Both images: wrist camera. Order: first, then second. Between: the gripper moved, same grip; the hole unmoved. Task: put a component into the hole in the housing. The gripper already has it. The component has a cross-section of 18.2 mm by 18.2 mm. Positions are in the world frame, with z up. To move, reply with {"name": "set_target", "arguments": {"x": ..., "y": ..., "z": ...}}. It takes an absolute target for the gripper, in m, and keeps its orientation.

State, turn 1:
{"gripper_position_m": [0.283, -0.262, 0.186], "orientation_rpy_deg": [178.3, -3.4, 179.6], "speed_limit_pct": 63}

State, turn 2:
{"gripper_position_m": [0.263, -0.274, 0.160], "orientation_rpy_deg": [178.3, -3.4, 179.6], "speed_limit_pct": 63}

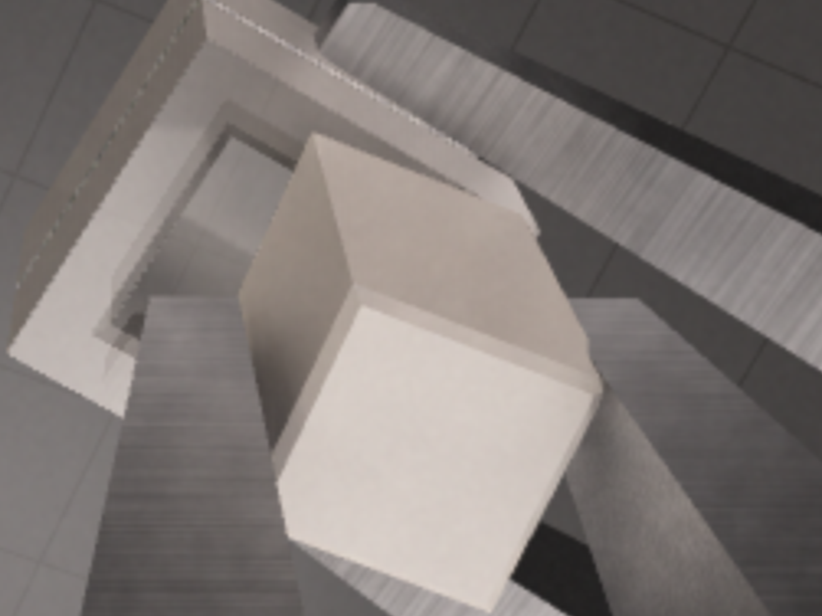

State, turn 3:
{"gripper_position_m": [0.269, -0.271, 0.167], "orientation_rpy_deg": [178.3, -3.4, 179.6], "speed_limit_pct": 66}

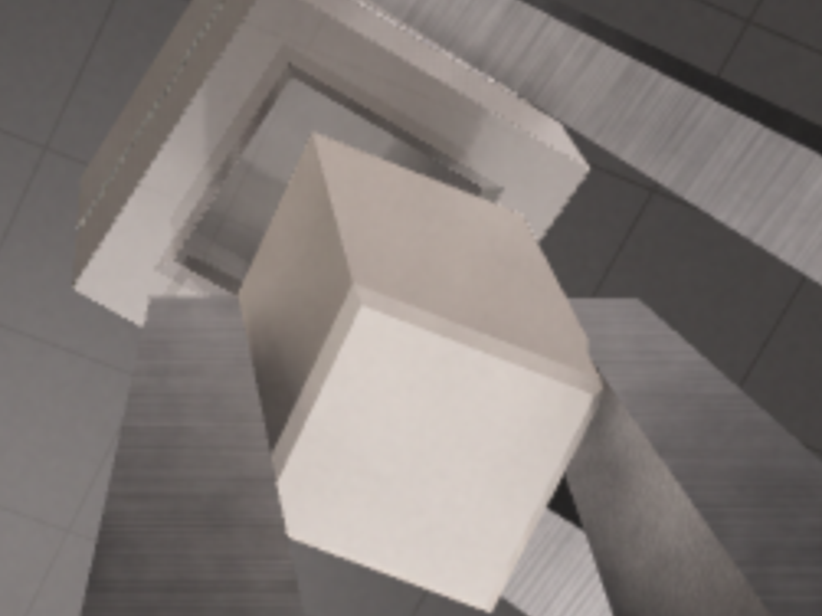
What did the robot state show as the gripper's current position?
[0.269, -0.271, 0.167]

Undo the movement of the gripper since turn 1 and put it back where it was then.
{"name": "set_target", "arguments": {"x": 0.283, "y": -0.262, "z": 0.186}}
